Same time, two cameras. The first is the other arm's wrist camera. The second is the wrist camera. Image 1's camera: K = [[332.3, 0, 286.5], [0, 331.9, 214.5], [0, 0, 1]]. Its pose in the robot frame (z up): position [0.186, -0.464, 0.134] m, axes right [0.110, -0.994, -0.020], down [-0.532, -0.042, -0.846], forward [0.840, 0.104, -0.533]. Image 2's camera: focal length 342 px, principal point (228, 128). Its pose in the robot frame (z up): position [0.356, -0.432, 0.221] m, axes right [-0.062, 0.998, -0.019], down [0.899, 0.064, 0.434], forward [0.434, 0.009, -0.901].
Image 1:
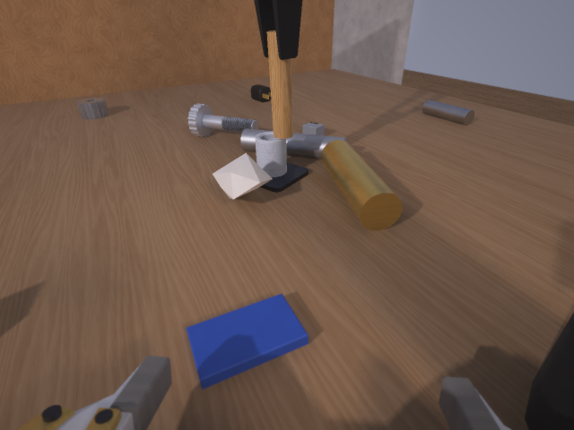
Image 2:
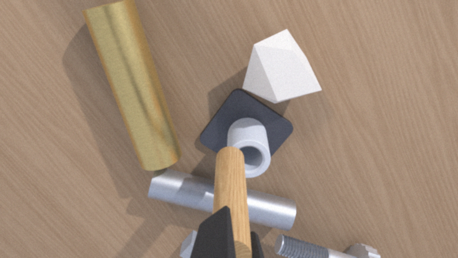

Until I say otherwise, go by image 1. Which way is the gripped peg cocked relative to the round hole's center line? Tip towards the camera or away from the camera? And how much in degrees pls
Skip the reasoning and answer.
Away, 0.9°
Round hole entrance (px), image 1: (270, 136)
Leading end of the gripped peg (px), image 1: (283, 135)
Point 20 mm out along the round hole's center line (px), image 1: (269, 113)
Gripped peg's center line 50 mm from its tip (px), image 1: (280, 73)
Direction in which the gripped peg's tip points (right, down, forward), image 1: [0.04, 0.84, 0.55]
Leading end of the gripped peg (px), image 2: (230, 158)
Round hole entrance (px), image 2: (248, 159)
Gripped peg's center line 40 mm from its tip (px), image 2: (230, 197)
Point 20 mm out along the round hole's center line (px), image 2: (249, 177)
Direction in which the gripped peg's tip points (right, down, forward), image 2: [0.00, -0.42, 0.91]
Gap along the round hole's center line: 1 mm
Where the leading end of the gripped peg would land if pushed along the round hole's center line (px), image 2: (230, 157)
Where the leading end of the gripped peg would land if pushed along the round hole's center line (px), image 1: (283, 136)
